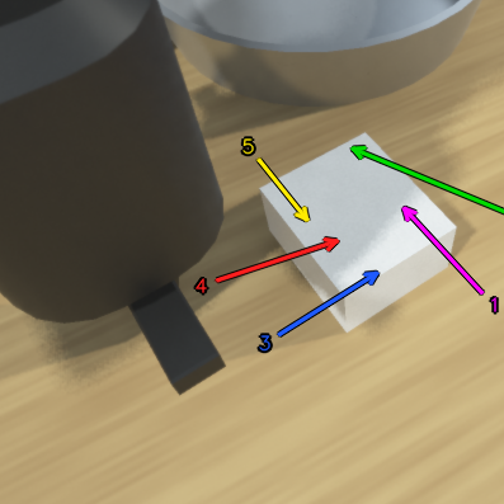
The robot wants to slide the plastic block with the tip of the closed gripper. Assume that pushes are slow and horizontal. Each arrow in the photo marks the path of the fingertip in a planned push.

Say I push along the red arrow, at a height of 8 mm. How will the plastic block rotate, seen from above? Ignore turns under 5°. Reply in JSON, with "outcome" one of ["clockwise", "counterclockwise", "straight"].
{"outcome": "straight"}
